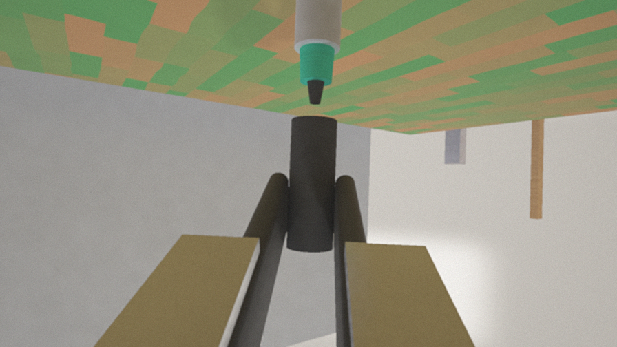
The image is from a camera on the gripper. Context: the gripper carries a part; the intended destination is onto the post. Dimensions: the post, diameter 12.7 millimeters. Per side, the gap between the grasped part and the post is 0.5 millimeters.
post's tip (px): (315, 103)
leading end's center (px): (314, 120)
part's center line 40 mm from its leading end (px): (310, 231)
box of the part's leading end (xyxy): [291, 115, 337, 124]
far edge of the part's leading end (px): (314, 124)
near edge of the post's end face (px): (315, 102)
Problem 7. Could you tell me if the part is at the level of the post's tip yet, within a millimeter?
no
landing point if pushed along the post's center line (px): (315, 103)
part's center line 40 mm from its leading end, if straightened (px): (310, 231)
